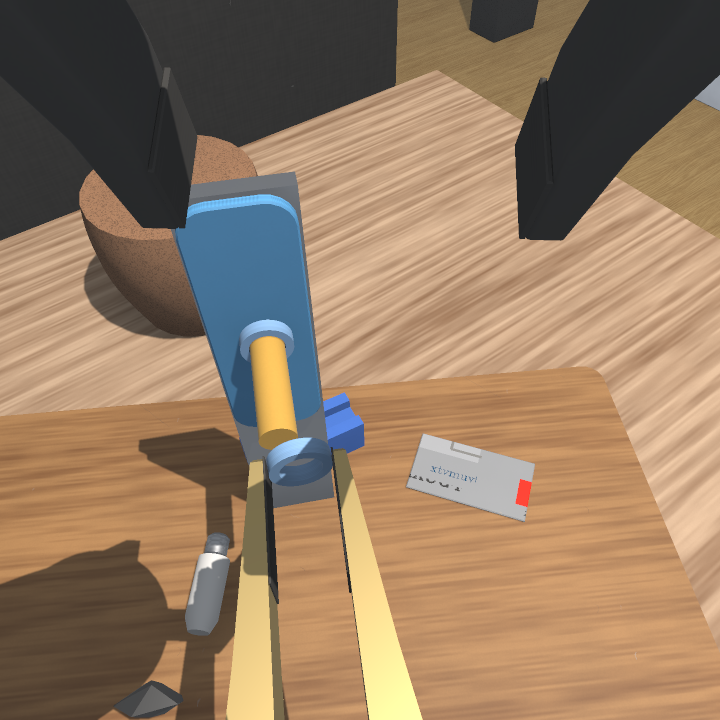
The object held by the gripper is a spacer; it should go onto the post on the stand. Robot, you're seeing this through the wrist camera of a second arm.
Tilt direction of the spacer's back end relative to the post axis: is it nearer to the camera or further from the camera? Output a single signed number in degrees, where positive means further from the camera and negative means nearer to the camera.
1
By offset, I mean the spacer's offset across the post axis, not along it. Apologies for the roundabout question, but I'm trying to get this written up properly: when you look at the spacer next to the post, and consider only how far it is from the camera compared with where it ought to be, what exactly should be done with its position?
Move it farther from the camera
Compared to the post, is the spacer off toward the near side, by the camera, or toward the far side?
Toward the near side, 8.3 mm.
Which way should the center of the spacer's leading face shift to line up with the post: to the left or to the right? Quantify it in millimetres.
6.0 mm left
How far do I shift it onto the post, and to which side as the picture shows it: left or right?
6.0 mm to the left
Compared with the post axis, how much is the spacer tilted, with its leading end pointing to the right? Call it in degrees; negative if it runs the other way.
-3
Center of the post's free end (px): (278, 439)
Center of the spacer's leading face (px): (298, 454)
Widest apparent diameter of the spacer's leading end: 64 px
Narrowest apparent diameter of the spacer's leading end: 32 px
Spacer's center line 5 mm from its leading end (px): (300, 467)
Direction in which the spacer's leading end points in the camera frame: [-0.24, -0.77, 0.59]
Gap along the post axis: 12.2 mm
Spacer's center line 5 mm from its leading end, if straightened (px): (300, 467)
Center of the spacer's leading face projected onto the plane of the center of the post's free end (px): (293, 424)
